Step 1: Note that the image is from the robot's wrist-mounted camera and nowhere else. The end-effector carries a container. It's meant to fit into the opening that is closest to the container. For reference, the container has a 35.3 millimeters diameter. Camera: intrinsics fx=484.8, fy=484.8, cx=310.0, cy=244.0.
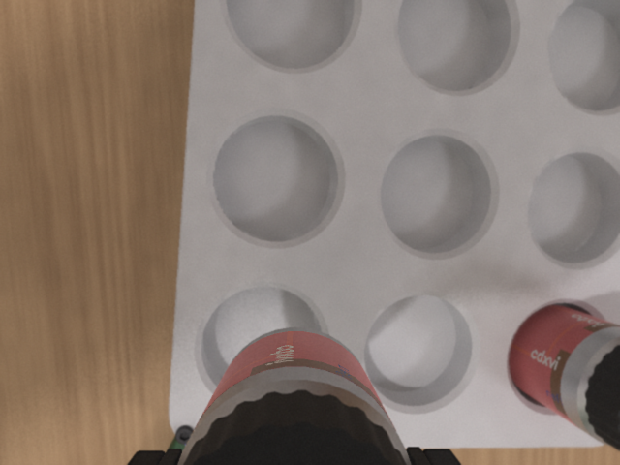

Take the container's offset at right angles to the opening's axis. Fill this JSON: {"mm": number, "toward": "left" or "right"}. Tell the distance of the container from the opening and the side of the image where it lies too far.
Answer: {"mm": 4.0, "toward": "right"}
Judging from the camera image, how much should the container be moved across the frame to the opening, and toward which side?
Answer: 4.0 mm toward the left
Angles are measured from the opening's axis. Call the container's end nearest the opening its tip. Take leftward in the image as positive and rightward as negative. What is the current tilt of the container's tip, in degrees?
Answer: -6°
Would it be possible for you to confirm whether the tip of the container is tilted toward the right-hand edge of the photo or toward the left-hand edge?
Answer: It is tilted toward the right-hand edge.
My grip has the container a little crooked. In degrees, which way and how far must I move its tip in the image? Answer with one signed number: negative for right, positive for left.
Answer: 6°
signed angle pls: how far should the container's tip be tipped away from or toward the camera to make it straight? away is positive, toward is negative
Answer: -8°
